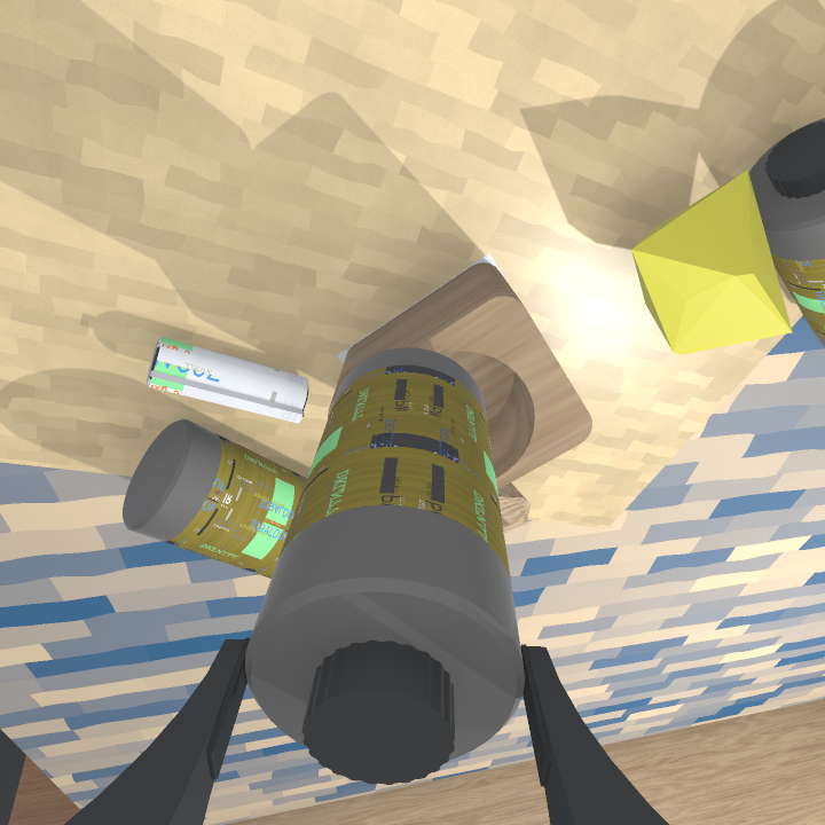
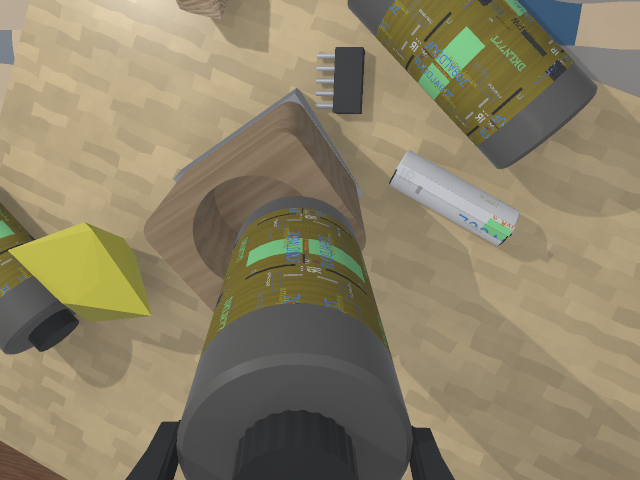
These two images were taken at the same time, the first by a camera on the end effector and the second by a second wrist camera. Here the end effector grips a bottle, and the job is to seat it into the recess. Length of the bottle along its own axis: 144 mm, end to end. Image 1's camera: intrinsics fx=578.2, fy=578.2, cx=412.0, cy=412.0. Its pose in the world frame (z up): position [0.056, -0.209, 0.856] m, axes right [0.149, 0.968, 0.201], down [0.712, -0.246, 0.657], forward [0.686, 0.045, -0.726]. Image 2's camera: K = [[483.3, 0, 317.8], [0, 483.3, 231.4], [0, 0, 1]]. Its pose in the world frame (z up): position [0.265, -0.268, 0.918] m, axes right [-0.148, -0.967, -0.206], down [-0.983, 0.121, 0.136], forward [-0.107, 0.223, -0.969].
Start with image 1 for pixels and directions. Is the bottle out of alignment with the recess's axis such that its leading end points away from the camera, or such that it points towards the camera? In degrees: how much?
3° towards

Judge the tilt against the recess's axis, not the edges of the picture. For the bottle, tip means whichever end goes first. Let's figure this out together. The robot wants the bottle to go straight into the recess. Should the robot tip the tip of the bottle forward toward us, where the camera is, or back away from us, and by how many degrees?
Back away from us, 3 degrees.
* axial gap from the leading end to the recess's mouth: 7.3 mm

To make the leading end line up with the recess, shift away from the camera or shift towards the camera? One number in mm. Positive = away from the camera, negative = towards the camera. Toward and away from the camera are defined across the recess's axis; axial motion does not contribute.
8.7
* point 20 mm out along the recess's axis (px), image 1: (462, 444)
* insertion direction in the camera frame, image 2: [0.00, -0.44, 0.90]

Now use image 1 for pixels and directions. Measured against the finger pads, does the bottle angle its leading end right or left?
right
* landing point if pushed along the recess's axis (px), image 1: (409, 409)
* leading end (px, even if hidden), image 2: (297, 253)
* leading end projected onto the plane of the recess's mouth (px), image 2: (297, 247)
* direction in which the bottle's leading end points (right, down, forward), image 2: [-0.04, -0.38, 0.93]
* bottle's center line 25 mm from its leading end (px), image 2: (297, 275)
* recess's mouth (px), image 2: (256, 235)
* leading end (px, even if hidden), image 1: (409, 416)
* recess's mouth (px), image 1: (458, 423)
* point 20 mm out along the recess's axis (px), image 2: (251, 253)

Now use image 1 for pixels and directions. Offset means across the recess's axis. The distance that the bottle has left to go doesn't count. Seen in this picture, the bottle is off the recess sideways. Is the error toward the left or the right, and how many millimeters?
Toward the left, 21.2 mm

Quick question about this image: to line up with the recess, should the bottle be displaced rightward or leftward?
It should be displaced rightward.

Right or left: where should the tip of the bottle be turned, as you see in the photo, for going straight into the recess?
left
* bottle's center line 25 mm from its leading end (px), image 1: (406, 446)
